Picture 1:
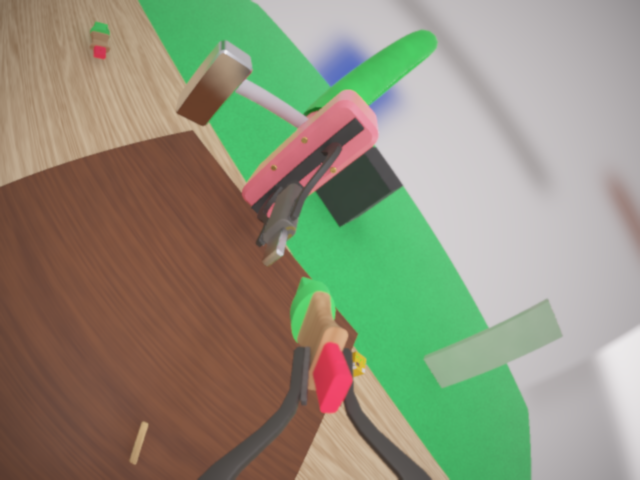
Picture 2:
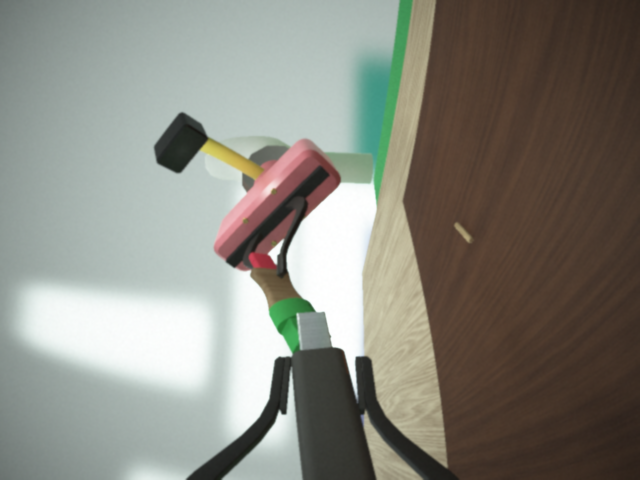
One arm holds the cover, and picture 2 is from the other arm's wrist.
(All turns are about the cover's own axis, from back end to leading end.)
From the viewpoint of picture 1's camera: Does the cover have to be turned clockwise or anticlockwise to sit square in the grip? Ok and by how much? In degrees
anticlockwise, 18°
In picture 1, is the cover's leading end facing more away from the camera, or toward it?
away
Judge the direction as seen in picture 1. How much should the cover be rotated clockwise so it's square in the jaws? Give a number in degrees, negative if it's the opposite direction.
-18
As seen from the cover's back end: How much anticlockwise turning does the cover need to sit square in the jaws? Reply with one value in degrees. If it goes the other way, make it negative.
18
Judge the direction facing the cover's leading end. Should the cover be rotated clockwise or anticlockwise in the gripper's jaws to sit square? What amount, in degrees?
clockwise, 18°
